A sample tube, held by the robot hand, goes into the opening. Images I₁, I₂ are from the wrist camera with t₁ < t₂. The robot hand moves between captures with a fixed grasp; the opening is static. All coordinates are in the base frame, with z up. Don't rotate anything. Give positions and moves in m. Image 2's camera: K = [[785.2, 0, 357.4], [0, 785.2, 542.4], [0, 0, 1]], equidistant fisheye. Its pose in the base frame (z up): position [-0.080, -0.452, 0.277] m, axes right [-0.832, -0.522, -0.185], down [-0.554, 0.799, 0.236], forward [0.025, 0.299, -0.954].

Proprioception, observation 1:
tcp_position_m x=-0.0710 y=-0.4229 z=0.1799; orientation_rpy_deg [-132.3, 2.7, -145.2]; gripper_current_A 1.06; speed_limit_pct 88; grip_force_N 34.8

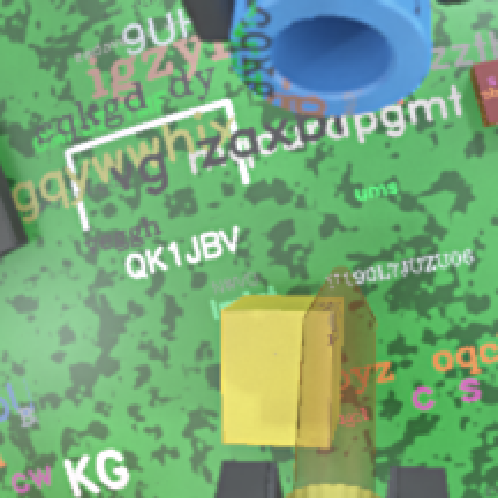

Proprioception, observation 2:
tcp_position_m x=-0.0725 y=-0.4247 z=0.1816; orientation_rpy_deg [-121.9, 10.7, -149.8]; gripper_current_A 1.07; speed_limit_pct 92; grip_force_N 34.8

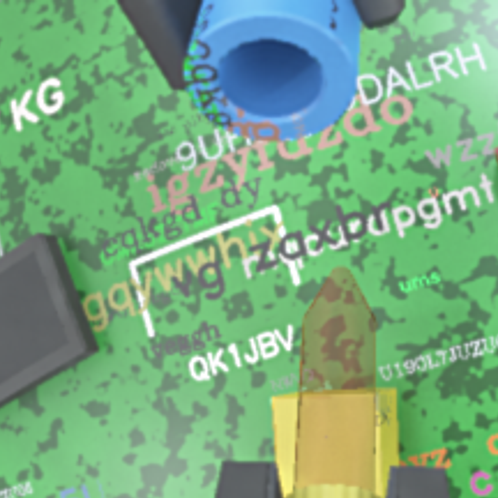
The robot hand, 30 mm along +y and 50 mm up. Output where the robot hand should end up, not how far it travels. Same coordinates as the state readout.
x=-0.0725 y=-0.3947 z=0.2316
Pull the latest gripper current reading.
1.07 A
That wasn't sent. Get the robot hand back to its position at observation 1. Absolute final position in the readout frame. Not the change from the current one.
x=-0.0710 y=-0.4229 z=0.1799
